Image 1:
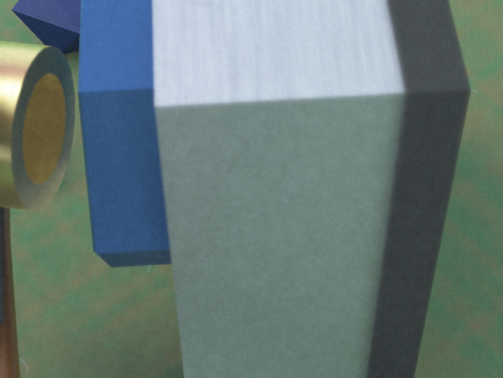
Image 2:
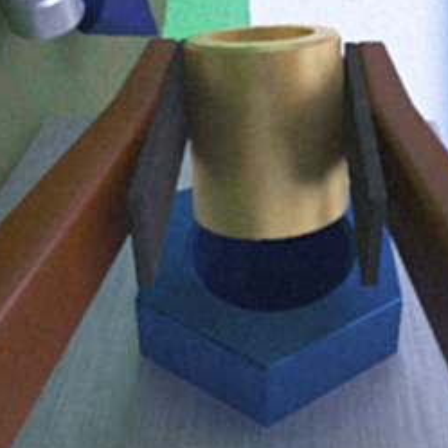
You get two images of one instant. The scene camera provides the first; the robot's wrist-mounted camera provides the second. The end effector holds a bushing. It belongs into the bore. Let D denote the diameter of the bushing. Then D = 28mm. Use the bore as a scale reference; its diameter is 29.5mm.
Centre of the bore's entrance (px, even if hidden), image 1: (96, 127)
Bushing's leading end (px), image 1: (45, 129)
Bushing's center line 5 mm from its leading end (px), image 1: (17, 125)
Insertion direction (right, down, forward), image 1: [1.00, -0.06, 0.03]
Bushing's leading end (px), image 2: (271, 202)
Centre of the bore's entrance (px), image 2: (272, 241)
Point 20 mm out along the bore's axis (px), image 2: (272, 150)
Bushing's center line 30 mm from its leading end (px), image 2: (263, 38)
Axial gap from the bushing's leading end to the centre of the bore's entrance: 8.6 mm
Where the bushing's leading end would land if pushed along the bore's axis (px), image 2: (271, 239)
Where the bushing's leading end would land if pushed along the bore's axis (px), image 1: (96, 126)

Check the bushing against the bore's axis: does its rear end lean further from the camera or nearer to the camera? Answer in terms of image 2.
Further

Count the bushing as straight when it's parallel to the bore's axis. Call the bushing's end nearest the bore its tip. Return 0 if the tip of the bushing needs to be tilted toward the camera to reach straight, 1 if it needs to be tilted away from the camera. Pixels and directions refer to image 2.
1

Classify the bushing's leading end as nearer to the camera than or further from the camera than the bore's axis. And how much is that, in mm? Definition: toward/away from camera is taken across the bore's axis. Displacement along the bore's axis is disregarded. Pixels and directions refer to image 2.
Further, 0.4 mm

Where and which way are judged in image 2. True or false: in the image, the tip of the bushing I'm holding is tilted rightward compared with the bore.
True

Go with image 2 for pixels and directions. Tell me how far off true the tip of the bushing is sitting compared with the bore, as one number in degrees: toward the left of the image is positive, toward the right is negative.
-3°
